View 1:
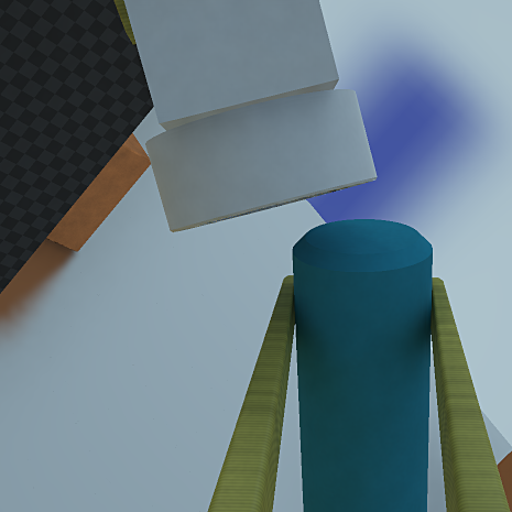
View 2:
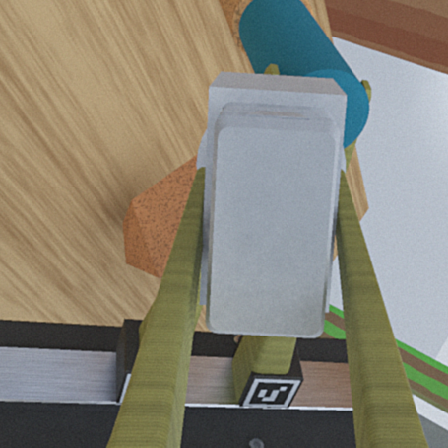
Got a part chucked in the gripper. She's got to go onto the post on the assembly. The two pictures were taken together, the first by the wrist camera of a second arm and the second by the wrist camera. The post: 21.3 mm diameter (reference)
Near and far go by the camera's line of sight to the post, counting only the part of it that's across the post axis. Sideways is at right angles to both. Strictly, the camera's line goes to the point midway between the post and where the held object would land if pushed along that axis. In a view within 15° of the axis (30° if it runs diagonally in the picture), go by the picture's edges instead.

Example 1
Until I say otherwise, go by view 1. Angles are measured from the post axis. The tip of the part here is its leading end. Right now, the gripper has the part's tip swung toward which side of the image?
Right
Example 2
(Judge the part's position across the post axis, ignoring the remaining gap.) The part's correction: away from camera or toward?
Away from the camera.
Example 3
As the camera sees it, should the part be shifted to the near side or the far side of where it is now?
the far side
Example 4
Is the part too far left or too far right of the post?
left
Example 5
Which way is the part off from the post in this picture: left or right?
left
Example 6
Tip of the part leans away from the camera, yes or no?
No
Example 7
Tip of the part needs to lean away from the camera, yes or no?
Yes
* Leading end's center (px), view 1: (275, 206)
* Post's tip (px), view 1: (362, 235)
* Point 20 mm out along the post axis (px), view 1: (360, 101)
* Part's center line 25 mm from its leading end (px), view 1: (226, 27)
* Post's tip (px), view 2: (325, 117)
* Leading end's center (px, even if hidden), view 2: (271, 155)
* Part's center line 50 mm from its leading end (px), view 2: (270, 218)
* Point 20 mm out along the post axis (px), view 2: (350, 160)
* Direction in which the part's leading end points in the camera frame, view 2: [0.00, -0.22, 0.97]
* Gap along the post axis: 6.9 mm
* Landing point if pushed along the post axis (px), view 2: (265, 141)
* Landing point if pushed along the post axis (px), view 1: (277, 252)
